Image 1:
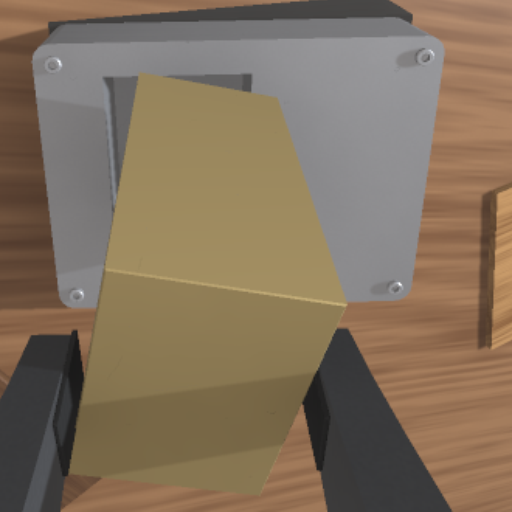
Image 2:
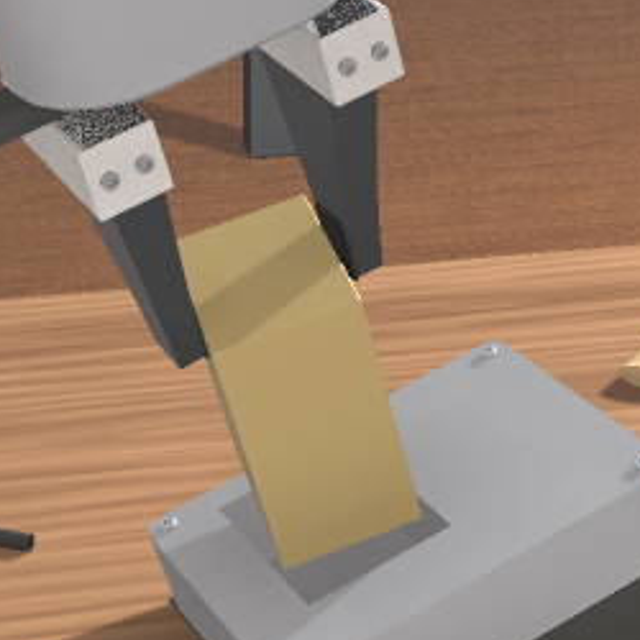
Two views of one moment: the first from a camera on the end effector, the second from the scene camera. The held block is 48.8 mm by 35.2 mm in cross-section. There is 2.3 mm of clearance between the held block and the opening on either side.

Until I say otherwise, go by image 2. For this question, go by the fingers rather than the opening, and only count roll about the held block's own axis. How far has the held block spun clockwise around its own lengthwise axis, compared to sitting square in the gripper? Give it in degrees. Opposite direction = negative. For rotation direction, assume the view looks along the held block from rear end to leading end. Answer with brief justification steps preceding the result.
Across its leading end, its midline runs from (259, 508) to (392, 458)
Square in the fingers, that would run from (264, 517) to (386, 449)
So it's rolled about 13° clockwise
So: 13
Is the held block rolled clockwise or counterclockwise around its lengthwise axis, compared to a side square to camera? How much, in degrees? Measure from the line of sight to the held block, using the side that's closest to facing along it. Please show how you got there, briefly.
Across its leading end, its midline runs from (259, 508) to (392, 458)
Square to the camera, that would run from (258, 504) to (394, 461)
So it's rolled about 5° counterclockwise
So: counterclockwise, 5 degrees
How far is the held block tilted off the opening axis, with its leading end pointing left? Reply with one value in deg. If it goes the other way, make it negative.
1
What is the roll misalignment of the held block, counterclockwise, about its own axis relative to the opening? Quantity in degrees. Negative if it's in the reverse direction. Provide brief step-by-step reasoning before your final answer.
Across its leading end, its midline runs from (259, 508) to (392, 458)
Matched to the opening, that would run from (264, 517) to (386, 449)
So it's rolled about 13° clockwise
So: -13
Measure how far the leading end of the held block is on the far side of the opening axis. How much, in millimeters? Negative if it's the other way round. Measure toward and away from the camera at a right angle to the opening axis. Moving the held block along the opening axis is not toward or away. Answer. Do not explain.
4.2
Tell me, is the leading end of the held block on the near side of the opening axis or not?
no
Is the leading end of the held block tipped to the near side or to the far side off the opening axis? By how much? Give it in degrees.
far side, 7 degrees
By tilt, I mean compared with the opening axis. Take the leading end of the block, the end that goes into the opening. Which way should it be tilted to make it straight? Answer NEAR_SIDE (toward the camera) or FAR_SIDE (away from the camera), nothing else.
NEAR_SIDE
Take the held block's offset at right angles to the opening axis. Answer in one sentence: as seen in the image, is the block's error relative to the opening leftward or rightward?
Its error is rightward.
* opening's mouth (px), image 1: (179, 165)
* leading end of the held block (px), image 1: (189, 165)
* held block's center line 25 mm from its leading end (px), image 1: (190, 226)
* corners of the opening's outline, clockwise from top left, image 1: (102, 77), (251, 73), (248, 244), (114, 247)
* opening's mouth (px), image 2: (331, 516)
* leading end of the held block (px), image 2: (326, 483)
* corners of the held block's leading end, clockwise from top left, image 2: (236, 450), (364, 402), (422, 518), (284, 571)
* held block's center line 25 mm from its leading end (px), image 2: (302, 406)
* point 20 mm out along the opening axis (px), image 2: (308, 451)
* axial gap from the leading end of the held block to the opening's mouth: 7.0 mm
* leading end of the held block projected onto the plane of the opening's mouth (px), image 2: (333, 505)
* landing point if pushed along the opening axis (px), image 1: (188, 153)
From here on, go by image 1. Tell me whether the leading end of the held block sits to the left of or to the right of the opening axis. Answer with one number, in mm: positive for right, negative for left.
2.7
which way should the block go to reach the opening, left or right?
left
